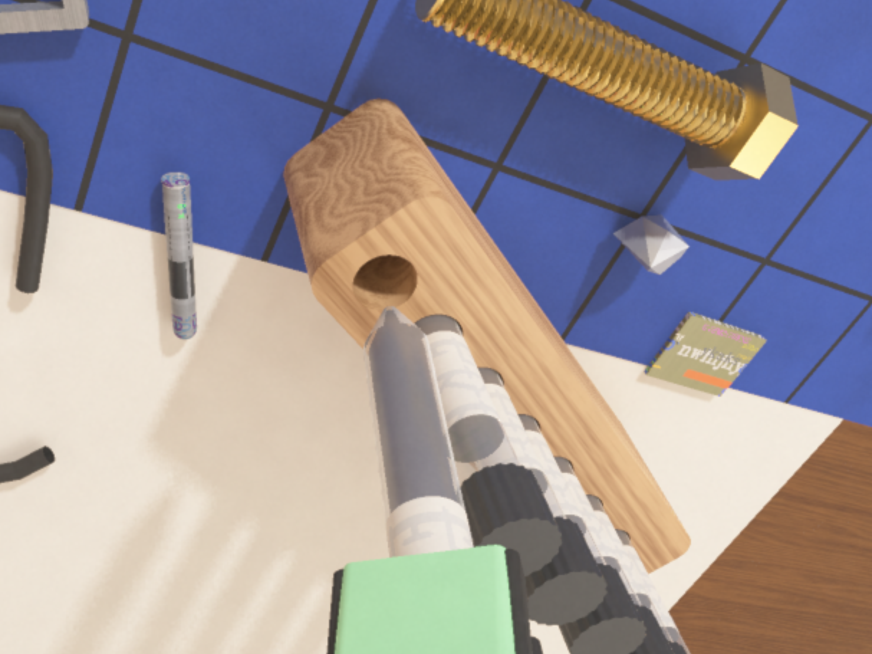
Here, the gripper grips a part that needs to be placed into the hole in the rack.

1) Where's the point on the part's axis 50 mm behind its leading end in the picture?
(423, 508)
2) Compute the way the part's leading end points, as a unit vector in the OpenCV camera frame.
[-0.10, -0.65, 0.76]
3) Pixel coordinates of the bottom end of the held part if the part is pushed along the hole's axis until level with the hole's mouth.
(380, 285)
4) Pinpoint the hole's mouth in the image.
(385, 283)
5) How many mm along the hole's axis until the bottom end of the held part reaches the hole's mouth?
9.6 mm
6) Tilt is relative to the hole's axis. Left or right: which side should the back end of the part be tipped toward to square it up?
Right
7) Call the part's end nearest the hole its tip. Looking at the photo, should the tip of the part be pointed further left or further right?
It should be pointed further left.
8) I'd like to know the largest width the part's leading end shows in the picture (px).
16 px
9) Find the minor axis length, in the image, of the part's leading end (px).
12 px
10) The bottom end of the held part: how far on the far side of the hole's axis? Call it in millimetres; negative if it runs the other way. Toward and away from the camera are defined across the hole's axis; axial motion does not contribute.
+0.2
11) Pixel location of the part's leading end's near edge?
(387, 306)
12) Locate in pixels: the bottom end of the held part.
(390, 312)
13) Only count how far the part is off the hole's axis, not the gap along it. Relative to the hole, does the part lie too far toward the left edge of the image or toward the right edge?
It lies too far toward the left edge.
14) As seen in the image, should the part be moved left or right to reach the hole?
Right
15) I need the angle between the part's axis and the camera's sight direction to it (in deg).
38 degrees
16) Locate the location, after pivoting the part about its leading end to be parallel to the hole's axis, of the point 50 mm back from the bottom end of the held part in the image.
(455, 497)
